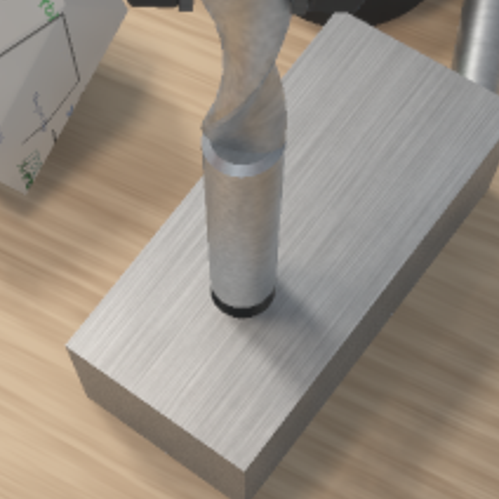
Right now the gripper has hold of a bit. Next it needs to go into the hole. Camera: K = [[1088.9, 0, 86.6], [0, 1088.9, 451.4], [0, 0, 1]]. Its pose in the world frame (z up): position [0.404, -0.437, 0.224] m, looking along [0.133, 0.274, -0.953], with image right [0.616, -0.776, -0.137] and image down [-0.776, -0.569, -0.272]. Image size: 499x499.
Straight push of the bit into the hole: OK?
Yes. It's lined up and straight, so guide it straight in.
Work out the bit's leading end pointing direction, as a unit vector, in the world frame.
[0.00, 0.00, -1.00]
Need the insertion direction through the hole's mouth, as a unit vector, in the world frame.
[0.00, 0.00, -1.00]
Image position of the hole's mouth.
(242, 288)
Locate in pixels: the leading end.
(242, 280)
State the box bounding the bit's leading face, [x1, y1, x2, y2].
[216, 256, 269, 304]
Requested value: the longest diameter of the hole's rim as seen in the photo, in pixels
66 px
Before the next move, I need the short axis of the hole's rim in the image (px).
59 px
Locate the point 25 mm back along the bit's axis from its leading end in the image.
(243, 216)
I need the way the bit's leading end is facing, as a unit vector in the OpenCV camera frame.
[0.13, 0.27, 0.95]
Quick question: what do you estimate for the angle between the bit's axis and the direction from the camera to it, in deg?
25°
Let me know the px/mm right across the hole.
5.3
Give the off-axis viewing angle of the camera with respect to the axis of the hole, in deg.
24°
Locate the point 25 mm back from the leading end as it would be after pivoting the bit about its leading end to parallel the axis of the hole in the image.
(242, 216)
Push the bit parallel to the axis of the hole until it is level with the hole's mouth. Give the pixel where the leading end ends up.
(242, 288)
